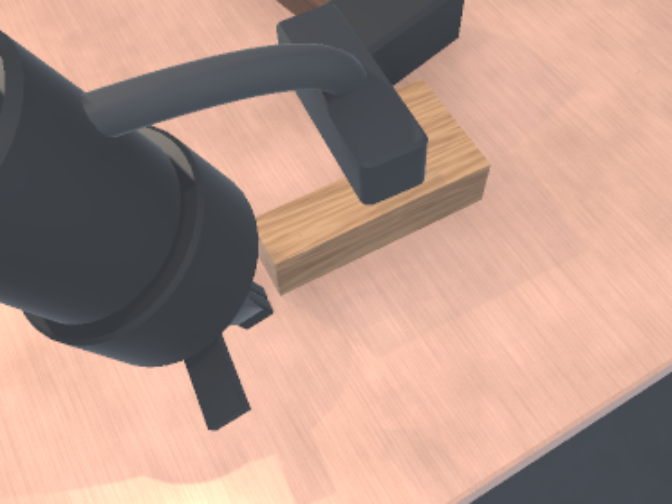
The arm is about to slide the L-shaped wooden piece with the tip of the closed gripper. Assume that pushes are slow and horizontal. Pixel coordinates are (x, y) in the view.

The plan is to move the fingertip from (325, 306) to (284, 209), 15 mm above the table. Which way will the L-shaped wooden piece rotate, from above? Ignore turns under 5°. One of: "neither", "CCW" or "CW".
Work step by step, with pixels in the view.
In the view, it goes mostly up.
The center of mass is at (382, 189).
The push's line passes left of the center of mass.
Pushing up, left of the center of mass, turns it clockwise.
Answer: CW
